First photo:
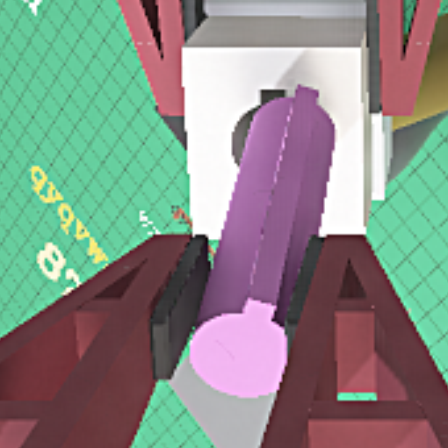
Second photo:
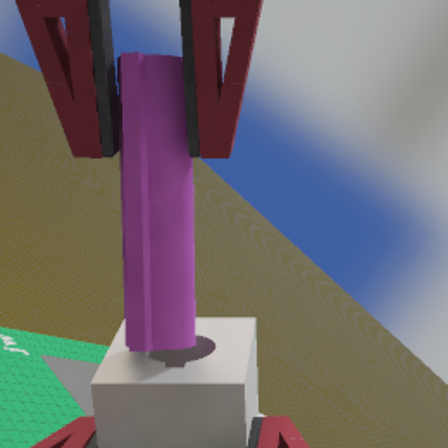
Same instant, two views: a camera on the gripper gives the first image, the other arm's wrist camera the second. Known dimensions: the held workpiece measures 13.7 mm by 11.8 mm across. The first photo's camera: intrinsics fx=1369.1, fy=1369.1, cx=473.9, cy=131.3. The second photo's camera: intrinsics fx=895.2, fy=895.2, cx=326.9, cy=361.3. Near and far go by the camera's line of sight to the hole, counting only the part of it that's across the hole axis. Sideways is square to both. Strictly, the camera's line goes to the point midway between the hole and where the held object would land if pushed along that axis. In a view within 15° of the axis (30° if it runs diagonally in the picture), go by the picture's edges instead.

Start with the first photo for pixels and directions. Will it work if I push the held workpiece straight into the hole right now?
No. Tilt the held workpiece's rear end 5.2° to the left and 13.3° nearer to the camera, pivoting on its tip. Roll it 19.0° anticlockwise, as seen from its rear end. Move the held workpiece 2 mm to the left and 3 mm further from the camera. Then slide it straight in.

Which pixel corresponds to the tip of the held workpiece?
(293,133)

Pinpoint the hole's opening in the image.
(275,145)

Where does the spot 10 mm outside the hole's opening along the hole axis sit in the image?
(265,168)

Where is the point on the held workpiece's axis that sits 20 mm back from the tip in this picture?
(274,216)

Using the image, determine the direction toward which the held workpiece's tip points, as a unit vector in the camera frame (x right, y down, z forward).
[0.00, -0.52, 0.85]

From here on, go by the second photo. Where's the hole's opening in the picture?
(179,347)

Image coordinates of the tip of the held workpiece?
(160,344)

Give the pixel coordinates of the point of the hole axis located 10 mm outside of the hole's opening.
(176,293)

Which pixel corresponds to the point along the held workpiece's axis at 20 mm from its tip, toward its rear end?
(158,226)

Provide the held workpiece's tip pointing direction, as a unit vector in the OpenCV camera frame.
[-0.01, 0.98, 0.18]

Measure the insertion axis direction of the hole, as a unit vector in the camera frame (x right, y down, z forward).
[0.00, 0.91, 0.42]

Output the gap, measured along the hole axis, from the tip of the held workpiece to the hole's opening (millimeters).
2

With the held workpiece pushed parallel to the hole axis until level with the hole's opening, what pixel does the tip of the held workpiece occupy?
(161,353)

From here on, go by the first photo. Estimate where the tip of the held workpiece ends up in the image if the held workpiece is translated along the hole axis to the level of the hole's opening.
(294,130)
